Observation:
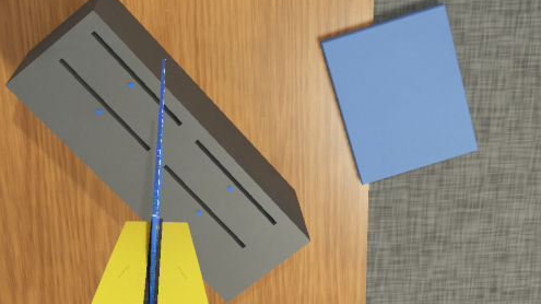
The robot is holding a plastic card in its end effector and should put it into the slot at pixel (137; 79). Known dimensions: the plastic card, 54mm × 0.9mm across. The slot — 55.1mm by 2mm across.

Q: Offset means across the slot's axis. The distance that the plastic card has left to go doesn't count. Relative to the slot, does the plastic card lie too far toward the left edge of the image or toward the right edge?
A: It lies too far toward the right edge.

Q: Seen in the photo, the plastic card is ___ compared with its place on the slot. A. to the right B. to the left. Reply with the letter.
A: A

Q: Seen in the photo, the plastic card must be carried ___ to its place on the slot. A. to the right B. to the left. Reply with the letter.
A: B

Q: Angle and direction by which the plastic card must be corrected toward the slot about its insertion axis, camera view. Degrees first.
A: 43° counterclockwise

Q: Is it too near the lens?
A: Yes

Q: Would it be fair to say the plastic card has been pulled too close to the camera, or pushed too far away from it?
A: pulled

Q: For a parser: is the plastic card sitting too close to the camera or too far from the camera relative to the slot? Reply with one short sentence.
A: It is too close to the camera.
